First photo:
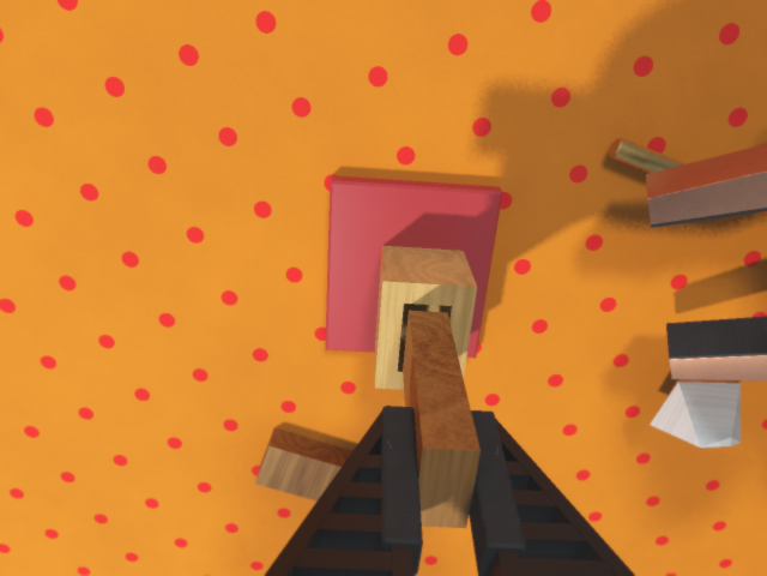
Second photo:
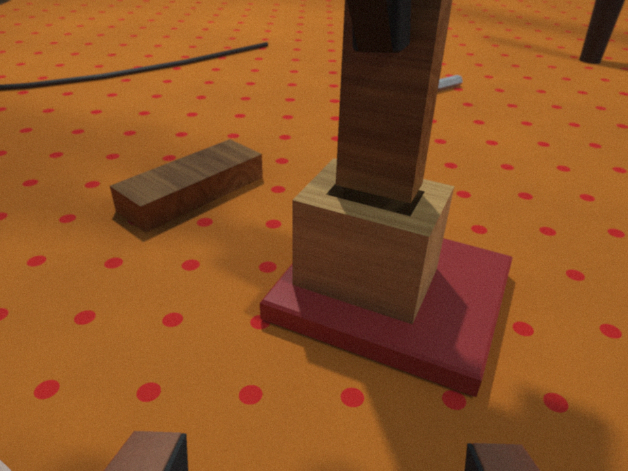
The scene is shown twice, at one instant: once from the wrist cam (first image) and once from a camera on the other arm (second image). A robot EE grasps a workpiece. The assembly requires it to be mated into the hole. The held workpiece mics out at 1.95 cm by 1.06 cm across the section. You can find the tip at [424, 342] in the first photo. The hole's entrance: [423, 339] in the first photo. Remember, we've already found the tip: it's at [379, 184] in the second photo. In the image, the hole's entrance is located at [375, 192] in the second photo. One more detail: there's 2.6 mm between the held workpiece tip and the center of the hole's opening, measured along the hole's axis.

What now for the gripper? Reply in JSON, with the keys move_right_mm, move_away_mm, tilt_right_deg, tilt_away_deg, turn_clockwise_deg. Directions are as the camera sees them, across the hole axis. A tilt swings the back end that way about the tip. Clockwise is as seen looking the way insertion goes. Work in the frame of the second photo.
{"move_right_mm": -0.6, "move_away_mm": 0.1, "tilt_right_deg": 0, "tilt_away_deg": 0, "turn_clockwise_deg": 0}

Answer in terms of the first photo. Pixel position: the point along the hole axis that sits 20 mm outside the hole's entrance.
[429, 379]

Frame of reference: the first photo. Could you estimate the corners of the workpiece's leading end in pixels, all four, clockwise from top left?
[408, 310], [447, 312], [439, 372], [402, 370]

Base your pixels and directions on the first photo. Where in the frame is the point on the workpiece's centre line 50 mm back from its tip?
[442, 471]

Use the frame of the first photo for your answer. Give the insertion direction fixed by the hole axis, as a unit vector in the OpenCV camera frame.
[-0.01, -0.42, 0.91]

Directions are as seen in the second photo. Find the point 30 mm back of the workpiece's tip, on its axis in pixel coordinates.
[392, 64]

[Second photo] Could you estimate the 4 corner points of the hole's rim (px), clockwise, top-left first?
[345, 172], [425, 191], [410, 216], [325, 194]

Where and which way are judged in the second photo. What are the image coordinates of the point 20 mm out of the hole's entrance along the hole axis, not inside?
[383, 118]

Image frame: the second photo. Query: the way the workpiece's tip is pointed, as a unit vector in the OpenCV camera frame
[-0.02, 0.81, 0.58]

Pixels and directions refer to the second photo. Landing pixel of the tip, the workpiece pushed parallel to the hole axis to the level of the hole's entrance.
[378, 193]

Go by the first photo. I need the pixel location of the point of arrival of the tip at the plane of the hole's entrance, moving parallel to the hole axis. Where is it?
[423, 337]

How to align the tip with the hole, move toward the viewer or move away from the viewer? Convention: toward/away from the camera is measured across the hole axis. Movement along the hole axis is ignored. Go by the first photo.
Away
